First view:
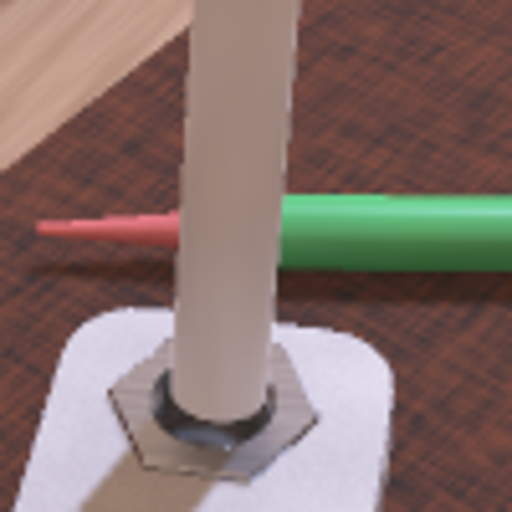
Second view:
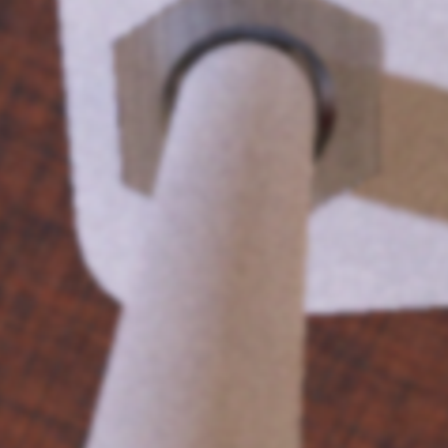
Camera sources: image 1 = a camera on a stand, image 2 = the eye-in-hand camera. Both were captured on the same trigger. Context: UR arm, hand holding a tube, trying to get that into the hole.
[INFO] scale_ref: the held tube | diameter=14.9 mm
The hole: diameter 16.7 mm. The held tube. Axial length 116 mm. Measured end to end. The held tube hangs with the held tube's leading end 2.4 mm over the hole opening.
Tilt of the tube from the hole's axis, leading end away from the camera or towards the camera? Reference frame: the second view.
Away

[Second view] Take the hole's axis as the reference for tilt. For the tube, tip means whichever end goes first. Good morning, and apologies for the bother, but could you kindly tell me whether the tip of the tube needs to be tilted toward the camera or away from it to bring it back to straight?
Toward

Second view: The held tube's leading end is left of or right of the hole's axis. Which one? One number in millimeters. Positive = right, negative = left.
-0.2
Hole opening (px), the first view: (213, 400)
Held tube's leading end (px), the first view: (218, 389)
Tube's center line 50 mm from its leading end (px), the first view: (237, 124)
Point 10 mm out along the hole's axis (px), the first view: (212, 354)
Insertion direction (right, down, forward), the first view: [0.05, 0.80, 0.60]
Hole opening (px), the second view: (248, 110)
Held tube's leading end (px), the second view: (246, 110)
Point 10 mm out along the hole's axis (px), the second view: (253, 141)
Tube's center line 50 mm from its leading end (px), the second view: (221, 273)
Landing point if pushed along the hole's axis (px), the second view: (245, 103)
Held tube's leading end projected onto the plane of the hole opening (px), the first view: (218, 400)

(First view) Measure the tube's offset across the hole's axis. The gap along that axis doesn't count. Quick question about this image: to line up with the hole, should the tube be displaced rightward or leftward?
It should be displaced leftward.

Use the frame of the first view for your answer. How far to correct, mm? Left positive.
0.9 mm

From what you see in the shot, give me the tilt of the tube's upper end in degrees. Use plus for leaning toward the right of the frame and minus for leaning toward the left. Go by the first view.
3.8°

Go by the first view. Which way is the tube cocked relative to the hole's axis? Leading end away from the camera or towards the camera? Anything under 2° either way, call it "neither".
Towards

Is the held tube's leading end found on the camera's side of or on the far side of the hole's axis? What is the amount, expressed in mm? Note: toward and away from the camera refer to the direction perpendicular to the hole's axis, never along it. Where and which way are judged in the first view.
Far side, 0.2 mm
